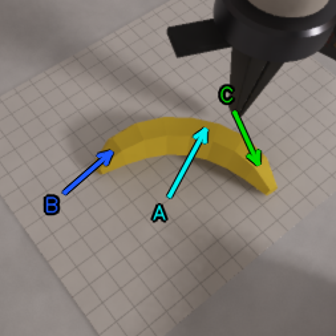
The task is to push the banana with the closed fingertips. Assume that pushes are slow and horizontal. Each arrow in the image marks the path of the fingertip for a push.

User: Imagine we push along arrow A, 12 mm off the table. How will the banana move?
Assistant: It slides, and turns counterclockwise by about 20° (seen from above).
